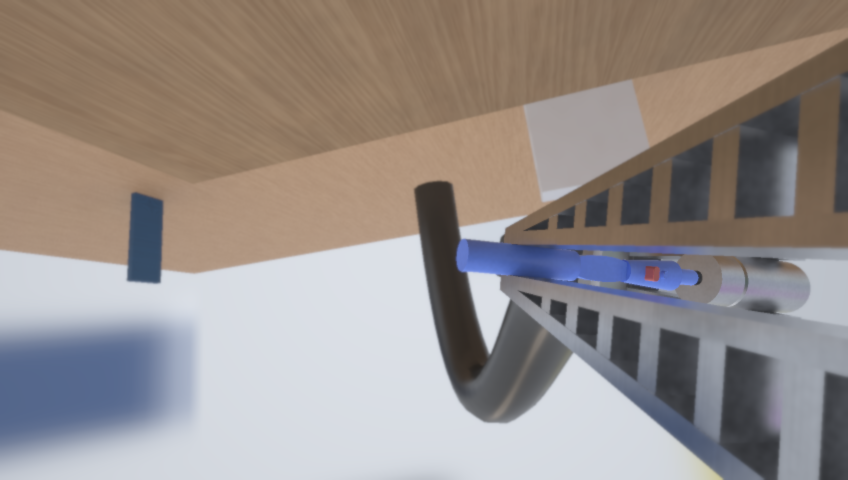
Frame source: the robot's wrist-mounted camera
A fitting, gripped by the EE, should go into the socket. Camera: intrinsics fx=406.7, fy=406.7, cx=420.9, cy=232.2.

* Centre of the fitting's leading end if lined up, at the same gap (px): x=657, y=273
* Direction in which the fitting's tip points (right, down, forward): [0.96, 0.11, 0.24]
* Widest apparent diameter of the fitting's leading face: 15 px
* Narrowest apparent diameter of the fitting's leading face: 14 px
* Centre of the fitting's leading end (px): x=691, y=277
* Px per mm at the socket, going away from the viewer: 3.2
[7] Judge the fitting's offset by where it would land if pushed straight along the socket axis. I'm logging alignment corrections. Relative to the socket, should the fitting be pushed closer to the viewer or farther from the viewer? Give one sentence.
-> It should be pushed farther from the viewer.
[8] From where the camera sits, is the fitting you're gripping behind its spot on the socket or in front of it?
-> In front
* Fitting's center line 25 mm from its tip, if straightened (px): x=605, y=268
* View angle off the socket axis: 42°
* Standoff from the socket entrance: 13.1 mm
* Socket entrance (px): x=695, y=277
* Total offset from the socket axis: 10.5 mm
